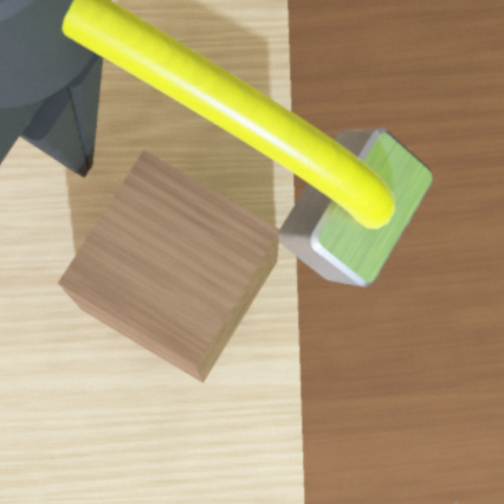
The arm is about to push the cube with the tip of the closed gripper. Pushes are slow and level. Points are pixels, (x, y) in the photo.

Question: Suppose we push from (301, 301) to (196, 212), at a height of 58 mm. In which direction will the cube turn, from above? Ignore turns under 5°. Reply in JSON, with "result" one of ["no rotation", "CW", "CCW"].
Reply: {"result": "CCW"}
